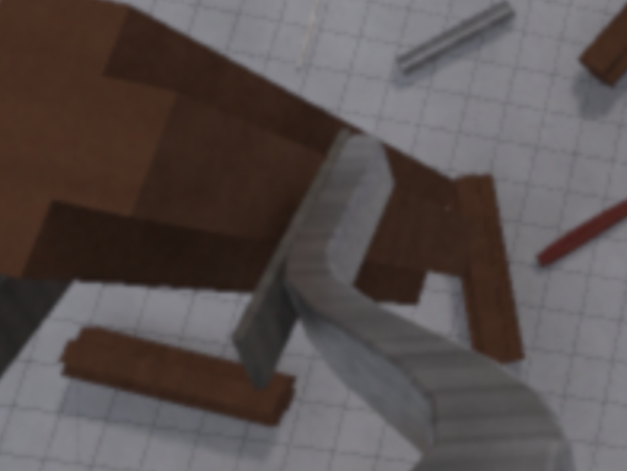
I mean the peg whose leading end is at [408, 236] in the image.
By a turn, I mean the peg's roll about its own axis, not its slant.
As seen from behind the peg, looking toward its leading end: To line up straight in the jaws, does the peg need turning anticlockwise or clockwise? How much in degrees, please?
anticlockwise, 15°
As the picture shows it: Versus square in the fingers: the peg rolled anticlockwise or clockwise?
clockwise
